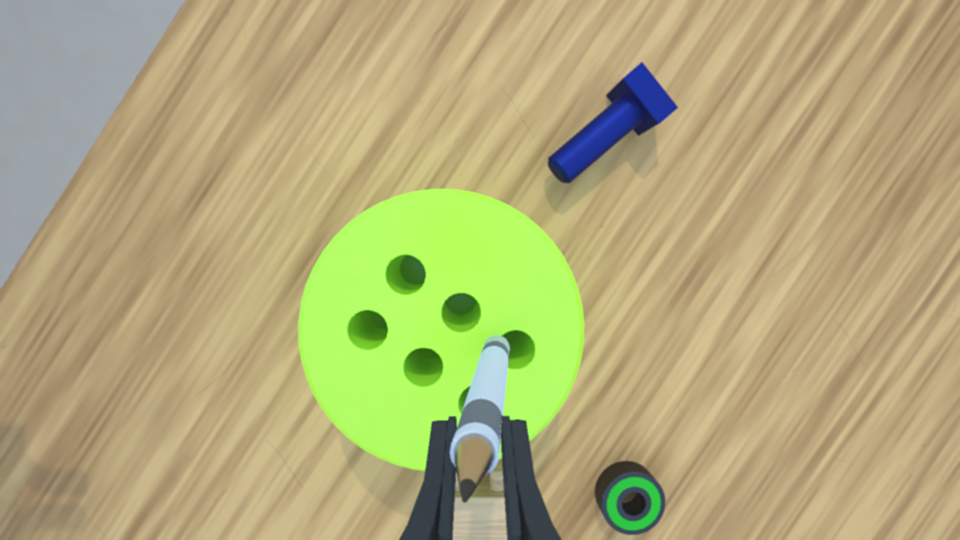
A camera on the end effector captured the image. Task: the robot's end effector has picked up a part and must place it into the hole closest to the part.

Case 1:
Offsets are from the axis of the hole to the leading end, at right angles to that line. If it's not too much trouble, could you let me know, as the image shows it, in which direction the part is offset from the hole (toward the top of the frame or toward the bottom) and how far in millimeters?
Toward the top of the frame, 1.5 mm
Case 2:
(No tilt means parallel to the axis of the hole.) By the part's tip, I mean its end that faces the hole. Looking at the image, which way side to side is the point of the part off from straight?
Right
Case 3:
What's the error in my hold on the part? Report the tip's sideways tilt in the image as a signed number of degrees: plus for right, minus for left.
7°
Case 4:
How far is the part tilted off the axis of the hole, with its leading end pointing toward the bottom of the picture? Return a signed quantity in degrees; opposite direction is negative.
-1
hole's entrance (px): (515, 349)
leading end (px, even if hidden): (496, 347)
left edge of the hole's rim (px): (496, 350)
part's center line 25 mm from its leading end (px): (492, 366)
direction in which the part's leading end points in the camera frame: [0.08, -0.08, 0.99]
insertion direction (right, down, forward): [-0.05, -0.06, 1.00]
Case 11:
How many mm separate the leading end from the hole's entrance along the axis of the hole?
Hard to tell from nearly end-on: about 0 to 16 mm. A look from the side would settle it.
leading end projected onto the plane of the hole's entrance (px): (496, 346)
